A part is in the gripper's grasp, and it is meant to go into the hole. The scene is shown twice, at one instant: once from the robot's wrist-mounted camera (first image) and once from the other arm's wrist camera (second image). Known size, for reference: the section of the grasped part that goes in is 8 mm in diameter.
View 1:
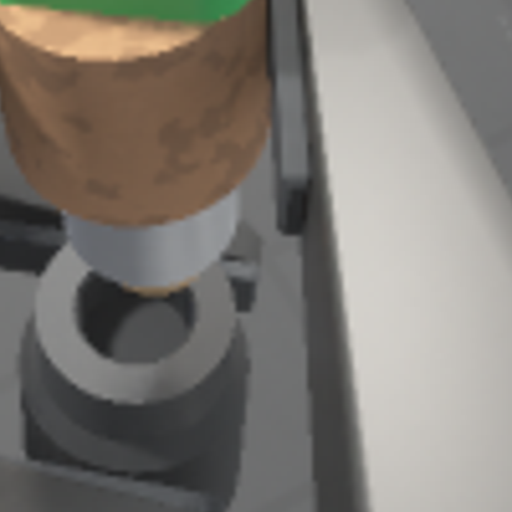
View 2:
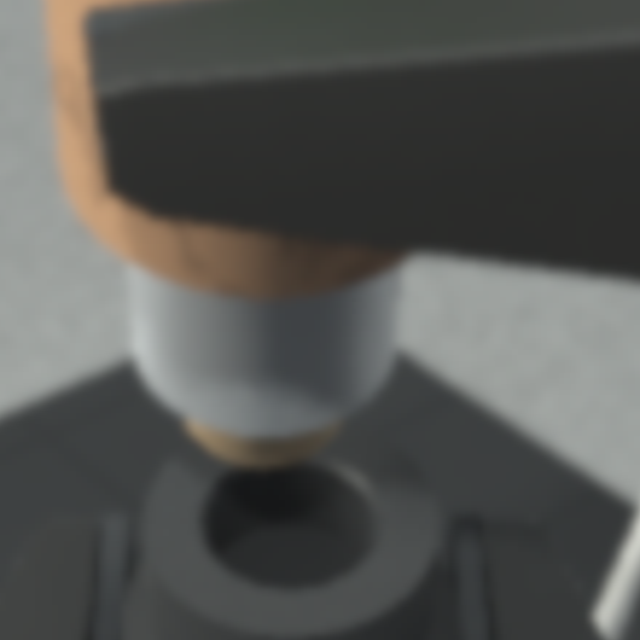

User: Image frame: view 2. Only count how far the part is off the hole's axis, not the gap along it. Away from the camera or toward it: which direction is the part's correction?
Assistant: Toward the camera.
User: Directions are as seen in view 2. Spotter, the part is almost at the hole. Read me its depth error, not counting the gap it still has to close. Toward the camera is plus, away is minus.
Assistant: -1 mm
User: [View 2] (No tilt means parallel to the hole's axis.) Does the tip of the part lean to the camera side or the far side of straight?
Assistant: It leans to the far side, by 5°.
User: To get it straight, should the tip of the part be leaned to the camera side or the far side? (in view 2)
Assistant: Lean it 5° to the camera side.
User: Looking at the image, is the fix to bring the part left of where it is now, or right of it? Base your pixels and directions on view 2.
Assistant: The fix is to bring it right.
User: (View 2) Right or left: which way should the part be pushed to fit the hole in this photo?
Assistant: It should be pushed to the right.
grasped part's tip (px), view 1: (156, 247)
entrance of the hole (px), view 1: (135, 308)
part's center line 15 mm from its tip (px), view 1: (140, 130)
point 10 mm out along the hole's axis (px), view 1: (136, 237)
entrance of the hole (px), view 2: (290, 519)
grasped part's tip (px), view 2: (264, 405)
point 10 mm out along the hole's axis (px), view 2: (290, 379)
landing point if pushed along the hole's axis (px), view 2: (265, 500)
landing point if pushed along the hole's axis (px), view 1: (154, 296)
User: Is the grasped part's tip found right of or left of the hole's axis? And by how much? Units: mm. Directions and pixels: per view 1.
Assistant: 1 mm right
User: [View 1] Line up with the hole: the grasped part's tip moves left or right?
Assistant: left
